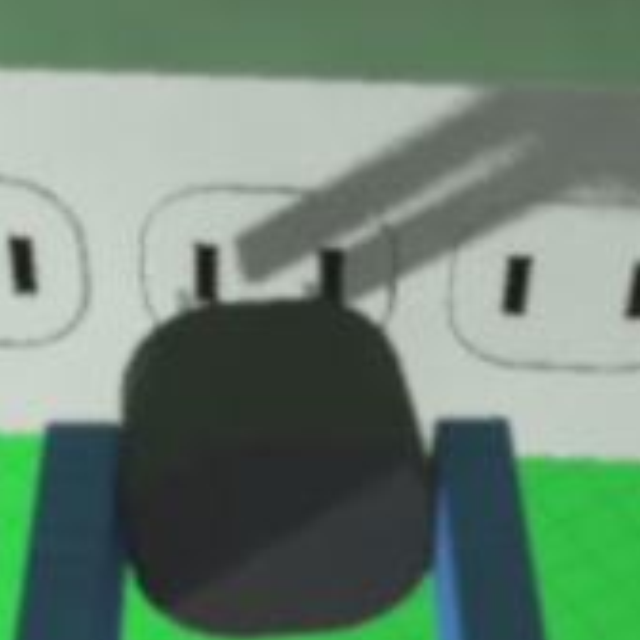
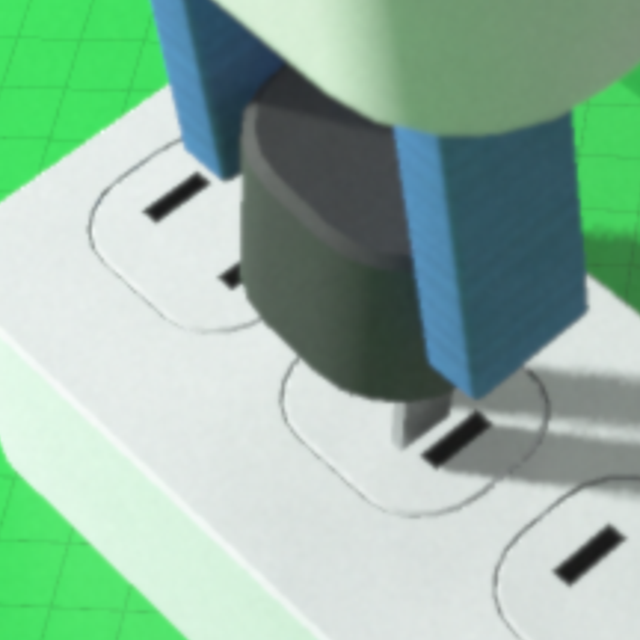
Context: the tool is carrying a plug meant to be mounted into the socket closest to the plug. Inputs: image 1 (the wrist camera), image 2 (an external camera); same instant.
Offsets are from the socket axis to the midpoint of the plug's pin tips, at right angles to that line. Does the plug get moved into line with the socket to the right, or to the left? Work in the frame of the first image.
right

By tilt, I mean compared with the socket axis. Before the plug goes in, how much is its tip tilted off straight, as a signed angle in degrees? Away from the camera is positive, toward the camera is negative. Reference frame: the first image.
+7°

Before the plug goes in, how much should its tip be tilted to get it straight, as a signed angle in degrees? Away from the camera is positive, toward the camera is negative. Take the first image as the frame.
-7°

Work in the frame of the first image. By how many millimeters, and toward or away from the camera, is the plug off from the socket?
2.7 mm away from the camera.

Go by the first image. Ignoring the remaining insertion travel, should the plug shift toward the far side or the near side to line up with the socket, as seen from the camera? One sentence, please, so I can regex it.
It should shift toward the near side.

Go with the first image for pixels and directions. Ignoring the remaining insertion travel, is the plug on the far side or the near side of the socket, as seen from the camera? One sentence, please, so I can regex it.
It is on the far side.

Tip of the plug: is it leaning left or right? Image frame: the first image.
Left.

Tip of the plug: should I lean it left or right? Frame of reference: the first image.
Right.
